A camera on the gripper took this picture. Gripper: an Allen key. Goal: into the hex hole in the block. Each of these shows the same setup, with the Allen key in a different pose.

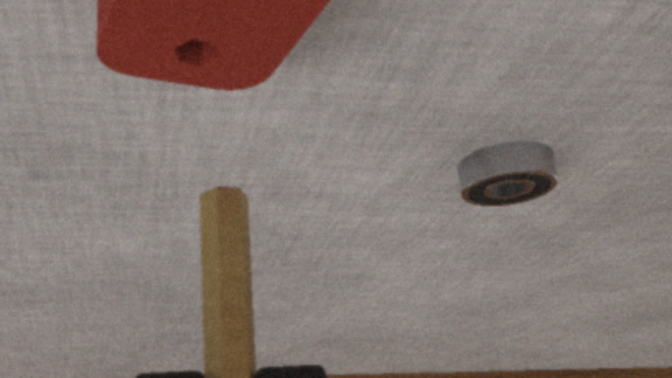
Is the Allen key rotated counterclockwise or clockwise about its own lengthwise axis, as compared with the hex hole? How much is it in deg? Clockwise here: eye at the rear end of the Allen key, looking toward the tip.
Counterclockwise, 7°
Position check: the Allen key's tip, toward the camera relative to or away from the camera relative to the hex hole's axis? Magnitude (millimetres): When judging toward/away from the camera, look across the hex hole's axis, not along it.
Toward, 2 mm
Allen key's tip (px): [223, 194]
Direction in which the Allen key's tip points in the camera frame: [-0.05, -0.95, 0.31]
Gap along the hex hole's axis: 25 mm

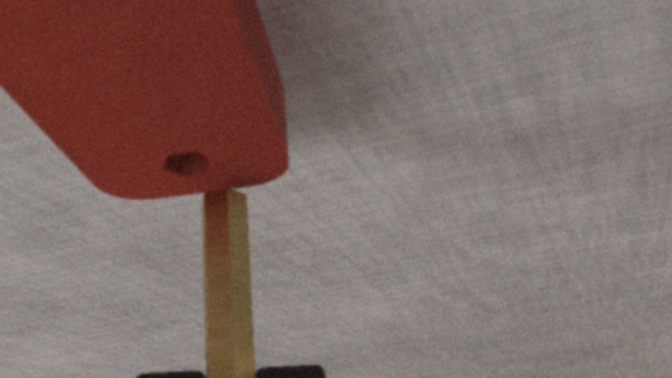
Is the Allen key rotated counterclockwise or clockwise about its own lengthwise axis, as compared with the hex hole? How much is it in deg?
Counterclockwise, 9°
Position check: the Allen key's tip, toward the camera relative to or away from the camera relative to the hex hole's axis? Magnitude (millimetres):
Away, 6 mm
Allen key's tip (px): [223, 196]
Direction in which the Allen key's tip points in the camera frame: [-0.05, -0.93, 0.36]
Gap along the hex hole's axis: 2 mm

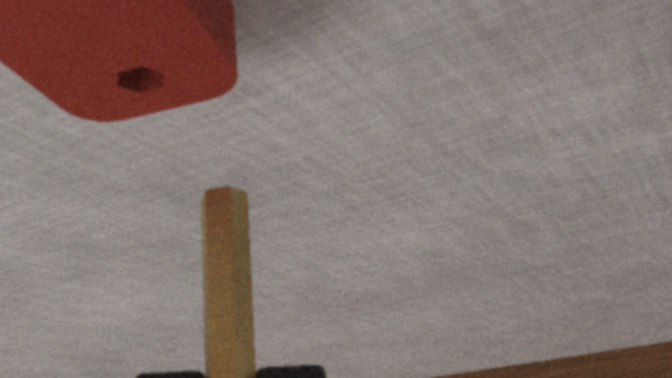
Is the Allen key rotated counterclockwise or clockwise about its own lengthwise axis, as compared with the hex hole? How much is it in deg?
Clockwise, 4°
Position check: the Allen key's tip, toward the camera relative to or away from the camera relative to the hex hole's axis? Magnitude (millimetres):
Away, 2 mm
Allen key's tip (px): [223, 193]
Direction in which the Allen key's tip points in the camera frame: [-0.05, -0.95, 0.31]
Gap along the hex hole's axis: 18 mm

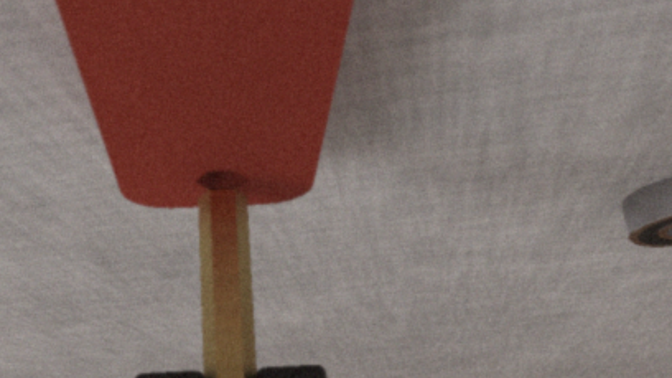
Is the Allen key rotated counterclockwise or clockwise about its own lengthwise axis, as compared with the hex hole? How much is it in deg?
0°
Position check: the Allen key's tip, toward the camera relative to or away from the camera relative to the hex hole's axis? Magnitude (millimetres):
0 mm
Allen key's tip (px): [222, 195]
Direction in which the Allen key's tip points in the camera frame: [-0.06, -0.94, 0.33]
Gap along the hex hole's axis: 2 mm

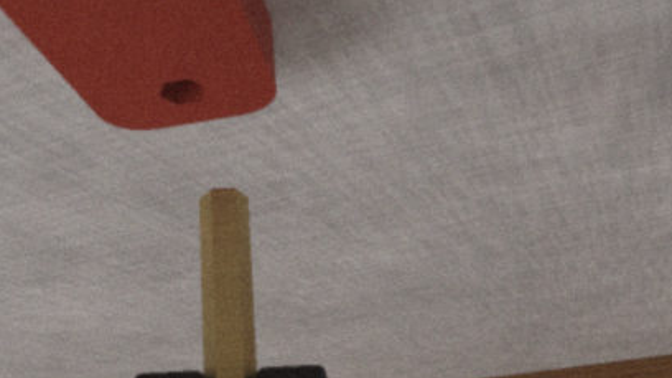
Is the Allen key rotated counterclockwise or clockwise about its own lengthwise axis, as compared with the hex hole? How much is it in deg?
Clockwise, 15°
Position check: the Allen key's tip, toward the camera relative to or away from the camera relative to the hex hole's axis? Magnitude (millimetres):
Away, 1 mm
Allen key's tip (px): [223, 195]
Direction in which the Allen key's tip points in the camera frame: [-0.05, -0.94, 0.34]
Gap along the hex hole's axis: 17 mm

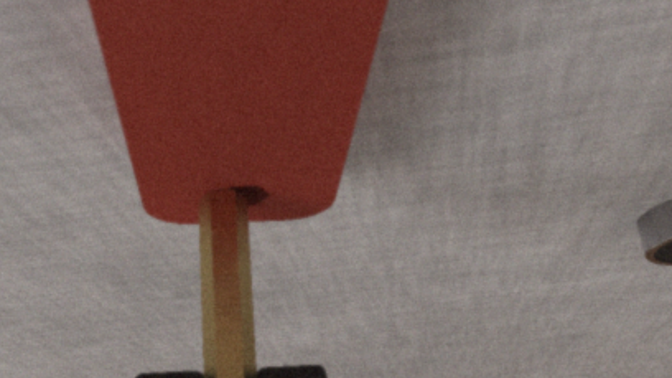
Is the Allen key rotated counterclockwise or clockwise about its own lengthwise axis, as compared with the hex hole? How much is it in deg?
0°
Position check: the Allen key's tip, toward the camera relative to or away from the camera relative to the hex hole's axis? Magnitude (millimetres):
0 mm
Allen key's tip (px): [222, 197]
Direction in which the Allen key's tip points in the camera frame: [-0.06, -0.93, 0.36]
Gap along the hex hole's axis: 0 mm

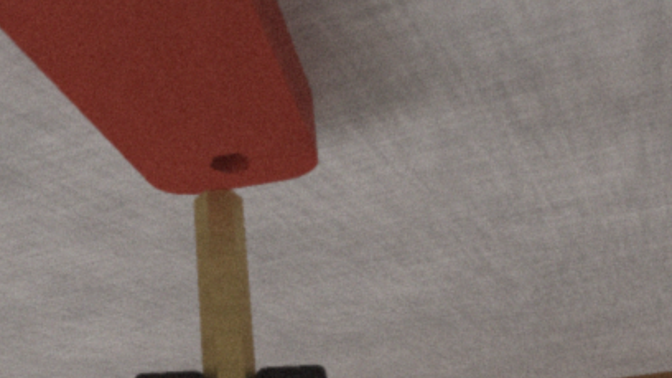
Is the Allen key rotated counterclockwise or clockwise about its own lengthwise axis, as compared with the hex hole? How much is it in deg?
Clockwise, 19°
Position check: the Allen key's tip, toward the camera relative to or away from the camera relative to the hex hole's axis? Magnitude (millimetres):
Toward, 11 mm
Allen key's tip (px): [217, 196]
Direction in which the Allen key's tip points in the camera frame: [-0.08, -0.94, 0.34]
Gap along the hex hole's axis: 10 mm

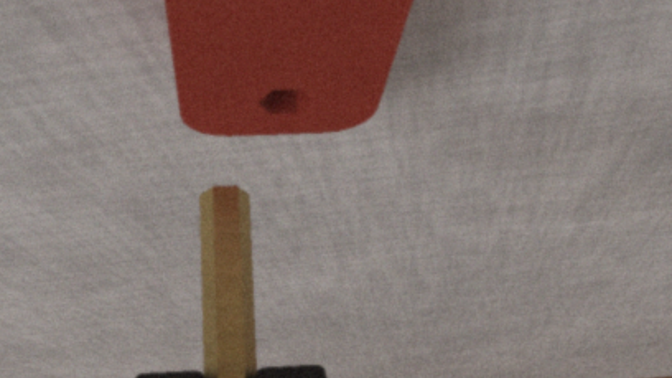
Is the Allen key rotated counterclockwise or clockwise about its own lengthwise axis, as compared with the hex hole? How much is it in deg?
Clockwise, 3°
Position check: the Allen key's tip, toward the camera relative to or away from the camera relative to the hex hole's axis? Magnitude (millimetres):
Away, 5 mm
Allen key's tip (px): [224, 192]
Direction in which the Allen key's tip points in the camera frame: [-0.04, -0.96, 0.28]
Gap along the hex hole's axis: 11 mm
